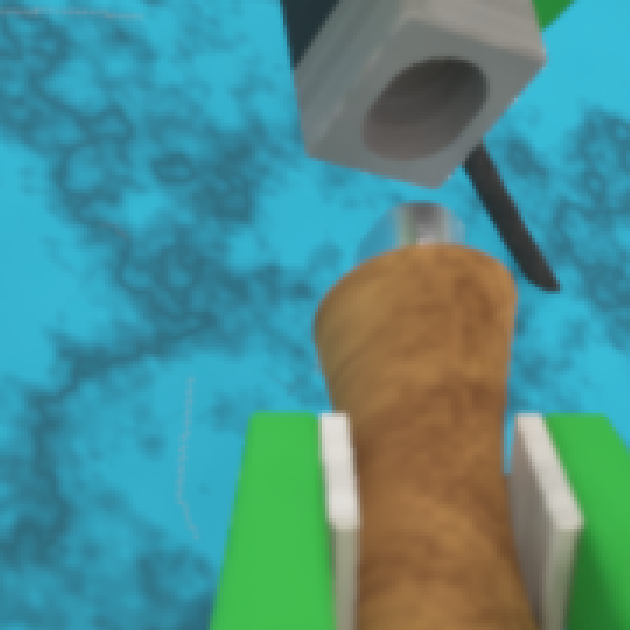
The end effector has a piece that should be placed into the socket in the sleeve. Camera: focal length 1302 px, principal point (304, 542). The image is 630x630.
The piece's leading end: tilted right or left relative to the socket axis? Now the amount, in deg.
6° right
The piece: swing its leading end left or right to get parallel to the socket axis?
left
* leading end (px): (408, 243)
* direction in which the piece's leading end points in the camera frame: [-0.02, -0.88, 0.48]
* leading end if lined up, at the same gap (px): (445, 205)
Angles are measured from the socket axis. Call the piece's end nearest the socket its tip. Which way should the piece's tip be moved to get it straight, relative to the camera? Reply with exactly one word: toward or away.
toward
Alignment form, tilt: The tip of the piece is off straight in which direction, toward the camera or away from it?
The tip is off straight by 6° away from the camera.
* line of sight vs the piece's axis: 48°
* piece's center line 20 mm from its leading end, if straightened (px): (454, 468)
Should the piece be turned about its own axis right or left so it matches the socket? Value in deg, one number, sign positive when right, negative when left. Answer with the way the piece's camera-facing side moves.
0
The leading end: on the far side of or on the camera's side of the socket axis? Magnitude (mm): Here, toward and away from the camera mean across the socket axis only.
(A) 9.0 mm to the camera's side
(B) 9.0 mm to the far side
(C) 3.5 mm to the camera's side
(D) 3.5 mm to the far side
D
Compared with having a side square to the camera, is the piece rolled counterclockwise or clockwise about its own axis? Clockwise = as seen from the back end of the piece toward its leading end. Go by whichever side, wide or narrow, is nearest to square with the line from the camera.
clockwise
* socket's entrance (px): (424, 111)
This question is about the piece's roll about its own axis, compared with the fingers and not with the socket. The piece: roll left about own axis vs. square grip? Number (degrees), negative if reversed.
-26
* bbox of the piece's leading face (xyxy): [356, 201, 460, 281]
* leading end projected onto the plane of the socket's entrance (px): (389, 151)
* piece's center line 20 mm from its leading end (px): (423, 459)
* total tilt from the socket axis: 8°
